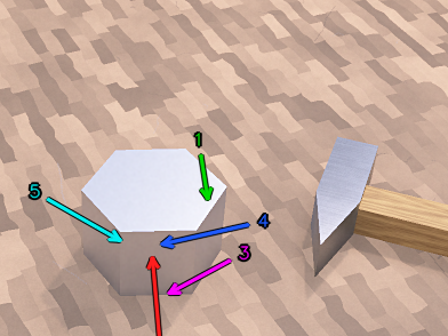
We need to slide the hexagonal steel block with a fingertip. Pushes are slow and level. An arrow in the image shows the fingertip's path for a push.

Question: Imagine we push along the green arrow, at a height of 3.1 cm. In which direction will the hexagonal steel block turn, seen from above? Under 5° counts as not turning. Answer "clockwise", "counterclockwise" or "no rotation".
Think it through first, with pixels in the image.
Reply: The push goes from (201, 155) to (207, 198).
In the image, it goes mostly down.
The center of mass is at (153, 221). Projected to the push's height, it's at (153, 207).
The push's line passes right of the center of mass.
Pushing down, right of the center of mass, turns it clockwise.
Answer: clockwise
